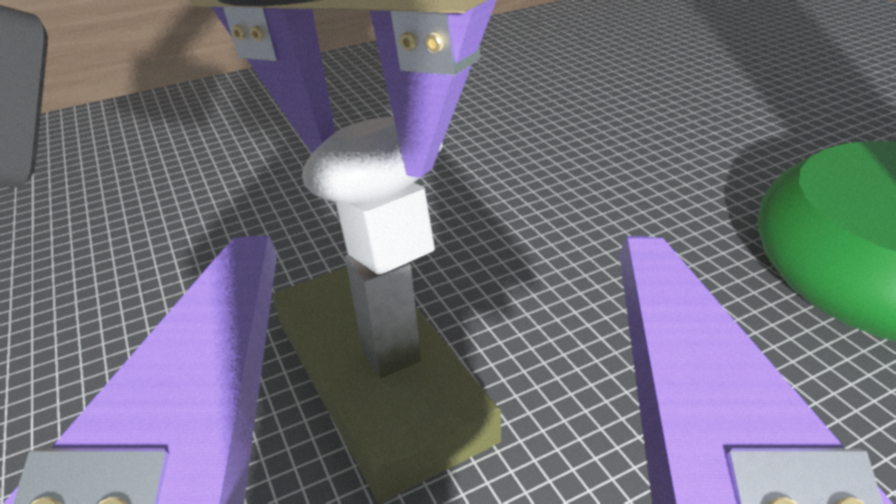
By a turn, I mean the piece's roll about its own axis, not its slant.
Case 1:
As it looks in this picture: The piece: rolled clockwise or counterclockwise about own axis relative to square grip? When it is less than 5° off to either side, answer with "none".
clockwise

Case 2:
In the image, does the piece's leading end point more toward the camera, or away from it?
away
